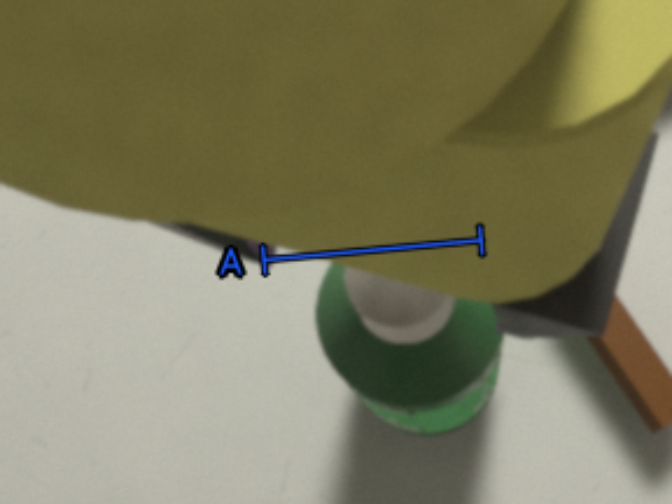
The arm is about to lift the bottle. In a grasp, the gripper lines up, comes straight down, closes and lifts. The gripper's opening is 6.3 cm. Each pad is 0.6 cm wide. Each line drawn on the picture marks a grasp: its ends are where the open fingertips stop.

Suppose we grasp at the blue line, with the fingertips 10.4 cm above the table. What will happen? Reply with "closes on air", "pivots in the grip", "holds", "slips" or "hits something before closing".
slips
